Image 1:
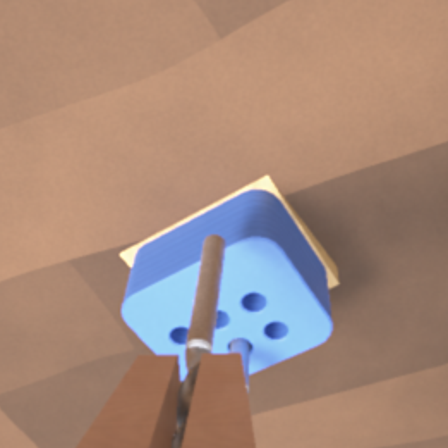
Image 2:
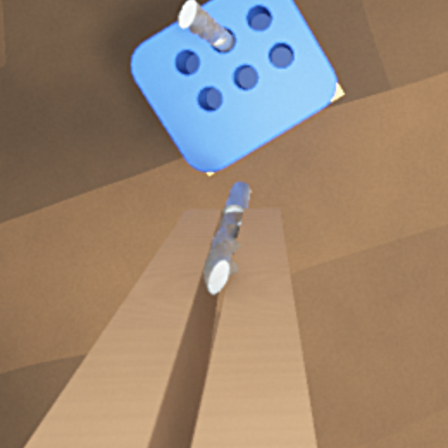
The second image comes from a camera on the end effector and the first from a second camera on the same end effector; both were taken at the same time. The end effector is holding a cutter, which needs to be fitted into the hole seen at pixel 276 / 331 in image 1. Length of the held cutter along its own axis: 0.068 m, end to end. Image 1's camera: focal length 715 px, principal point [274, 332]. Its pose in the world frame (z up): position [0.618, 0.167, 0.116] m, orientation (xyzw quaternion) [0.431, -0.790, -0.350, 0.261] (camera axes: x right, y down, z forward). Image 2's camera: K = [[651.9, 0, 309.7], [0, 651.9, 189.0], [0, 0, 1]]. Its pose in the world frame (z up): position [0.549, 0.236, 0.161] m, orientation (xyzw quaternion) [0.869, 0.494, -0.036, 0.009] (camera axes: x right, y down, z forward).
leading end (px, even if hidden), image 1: [215, 242]
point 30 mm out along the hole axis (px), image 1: [277, 433]
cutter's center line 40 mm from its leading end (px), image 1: [192, 392]
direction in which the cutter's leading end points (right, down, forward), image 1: [0.02, -0.66, 0.75]
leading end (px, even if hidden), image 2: [240, 190]
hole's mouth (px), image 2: [186, 62]
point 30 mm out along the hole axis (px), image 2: [161, 55]
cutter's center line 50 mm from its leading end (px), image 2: [227, 242]
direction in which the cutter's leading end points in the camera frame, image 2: [-0.07, -0.15, 0.99]
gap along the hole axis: 6.5 mm
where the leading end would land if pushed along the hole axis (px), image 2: [242, 186]
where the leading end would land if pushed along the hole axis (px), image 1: [216, 224]
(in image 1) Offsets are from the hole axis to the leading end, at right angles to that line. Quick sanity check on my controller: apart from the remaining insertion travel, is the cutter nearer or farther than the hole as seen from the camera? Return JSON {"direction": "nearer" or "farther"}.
{"direction": "nearer"}
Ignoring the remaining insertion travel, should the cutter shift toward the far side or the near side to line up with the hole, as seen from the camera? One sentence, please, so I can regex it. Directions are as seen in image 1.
It should shift toward the far side.
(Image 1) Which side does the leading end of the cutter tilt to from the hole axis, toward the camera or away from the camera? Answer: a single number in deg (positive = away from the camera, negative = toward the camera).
0
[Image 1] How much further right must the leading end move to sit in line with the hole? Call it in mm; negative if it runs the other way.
13.3
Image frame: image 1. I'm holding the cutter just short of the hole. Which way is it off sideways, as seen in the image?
Left.
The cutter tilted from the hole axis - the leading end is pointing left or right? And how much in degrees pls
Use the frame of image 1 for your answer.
right, 2 deg
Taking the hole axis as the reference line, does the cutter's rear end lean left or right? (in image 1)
left
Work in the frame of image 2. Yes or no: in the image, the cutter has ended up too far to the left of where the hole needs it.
No
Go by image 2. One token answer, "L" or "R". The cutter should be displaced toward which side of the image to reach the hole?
L
